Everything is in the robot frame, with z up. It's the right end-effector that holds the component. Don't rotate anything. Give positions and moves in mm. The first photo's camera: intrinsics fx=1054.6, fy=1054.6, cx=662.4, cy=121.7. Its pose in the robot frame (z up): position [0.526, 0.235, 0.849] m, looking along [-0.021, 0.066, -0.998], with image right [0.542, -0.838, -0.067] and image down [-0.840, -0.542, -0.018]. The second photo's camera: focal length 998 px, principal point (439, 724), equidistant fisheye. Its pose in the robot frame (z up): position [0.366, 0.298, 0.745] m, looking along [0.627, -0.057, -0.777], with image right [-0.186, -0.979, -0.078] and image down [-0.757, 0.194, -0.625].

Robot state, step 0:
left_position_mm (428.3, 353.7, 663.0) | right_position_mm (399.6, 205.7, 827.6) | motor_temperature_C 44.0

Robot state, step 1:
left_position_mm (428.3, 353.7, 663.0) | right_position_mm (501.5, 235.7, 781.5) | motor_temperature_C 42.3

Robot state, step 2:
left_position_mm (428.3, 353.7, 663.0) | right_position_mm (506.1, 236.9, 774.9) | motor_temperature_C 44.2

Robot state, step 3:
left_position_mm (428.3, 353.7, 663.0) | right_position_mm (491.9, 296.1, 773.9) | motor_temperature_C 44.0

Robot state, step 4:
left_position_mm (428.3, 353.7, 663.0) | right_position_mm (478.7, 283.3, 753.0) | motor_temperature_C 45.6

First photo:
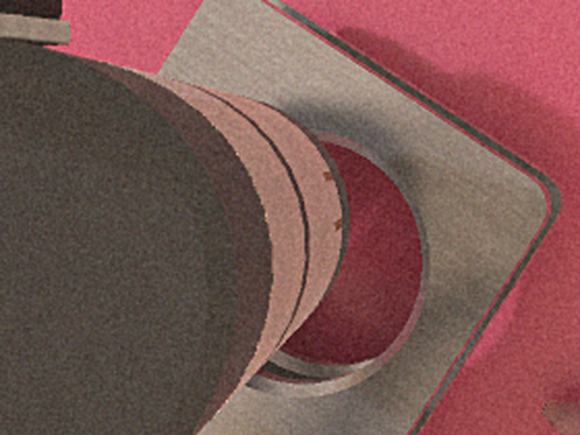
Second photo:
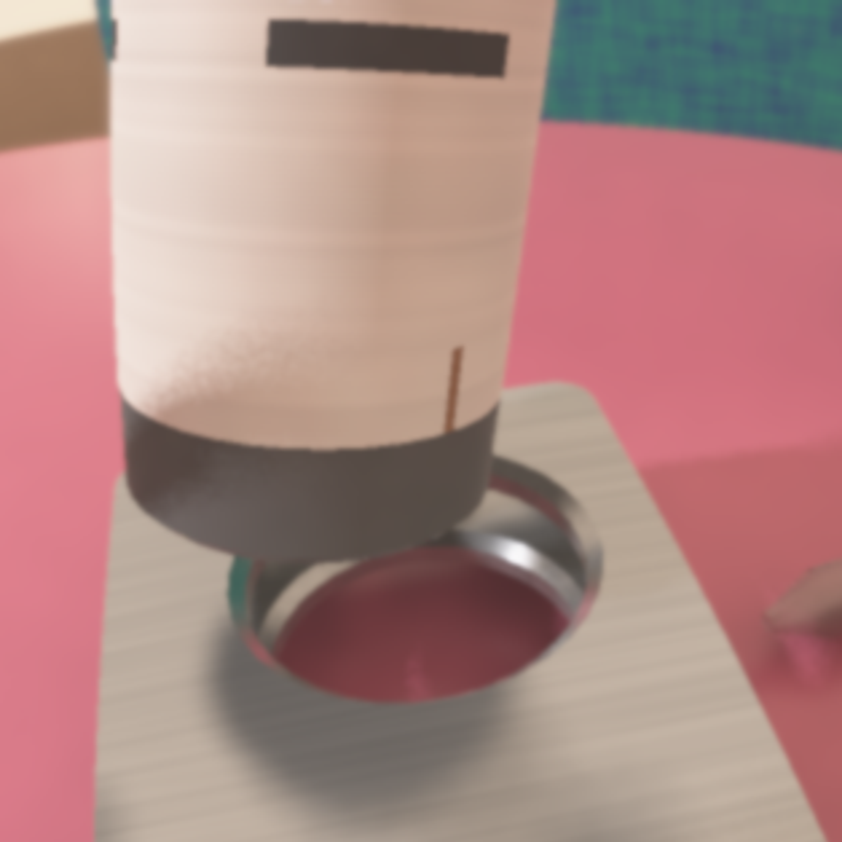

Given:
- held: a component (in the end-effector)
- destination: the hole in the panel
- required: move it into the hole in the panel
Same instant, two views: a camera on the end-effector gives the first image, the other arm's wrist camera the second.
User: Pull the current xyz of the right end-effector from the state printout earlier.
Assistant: (478.7, 283.3, 753.0)
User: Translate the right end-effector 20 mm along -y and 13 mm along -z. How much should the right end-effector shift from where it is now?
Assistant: (0.0, -20.0, -13.0)
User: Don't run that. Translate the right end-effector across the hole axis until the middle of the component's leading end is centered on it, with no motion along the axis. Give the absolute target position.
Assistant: (476.2, 271.9, 753.0)
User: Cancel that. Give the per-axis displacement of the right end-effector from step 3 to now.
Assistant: (-13.2, -12.8, -20.9)
